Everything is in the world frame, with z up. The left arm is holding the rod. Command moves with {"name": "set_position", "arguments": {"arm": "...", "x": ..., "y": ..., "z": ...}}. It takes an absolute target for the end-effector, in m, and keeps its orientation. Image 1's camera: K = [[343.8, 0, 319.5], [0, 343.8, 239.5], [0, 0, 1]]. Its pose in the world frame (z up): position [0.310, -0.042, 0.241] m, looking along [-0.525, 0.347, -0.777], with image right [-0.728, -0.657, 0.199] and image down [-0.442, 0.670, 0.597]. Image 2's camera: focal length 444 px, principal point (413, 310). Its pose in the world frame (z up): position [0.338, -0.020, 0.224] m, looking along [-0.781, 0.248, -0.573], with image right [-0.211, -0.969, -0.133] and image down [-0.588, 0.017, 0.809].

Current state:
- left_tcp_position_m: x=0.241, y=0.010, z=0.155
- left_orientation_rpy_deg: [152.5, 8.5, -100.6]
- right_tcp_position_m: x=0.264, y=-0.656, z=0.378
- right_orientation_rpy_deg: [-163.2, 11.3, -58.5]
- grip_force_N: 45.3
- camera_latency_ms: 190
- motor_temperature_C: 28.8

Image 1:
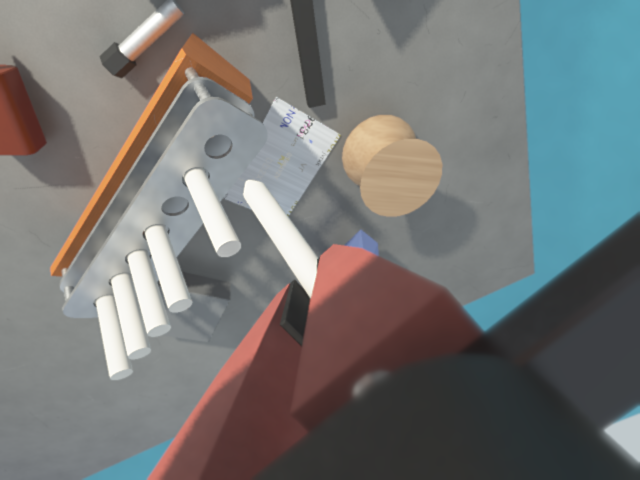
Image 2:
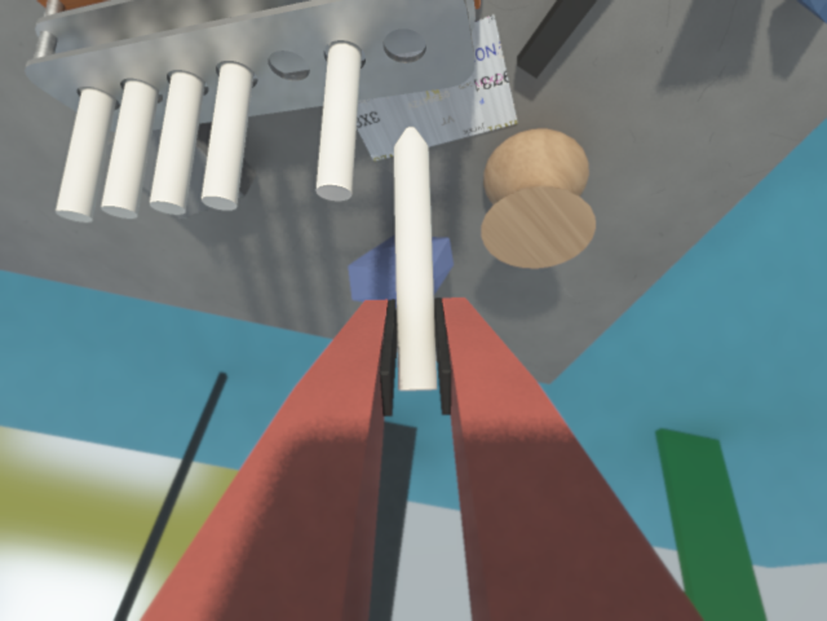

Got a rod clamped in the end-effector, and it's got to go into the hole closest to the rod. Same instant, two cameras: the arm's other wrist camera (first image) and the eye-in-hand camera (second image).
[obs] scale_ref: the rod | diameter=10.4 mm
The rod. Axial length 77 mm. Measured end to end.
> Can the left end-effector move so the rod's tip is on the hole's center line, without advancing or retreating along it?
{"name": "set_position", "arguments": {"arm": "left", "x": 0.245, "y": 0.012, "z": 0.157}}
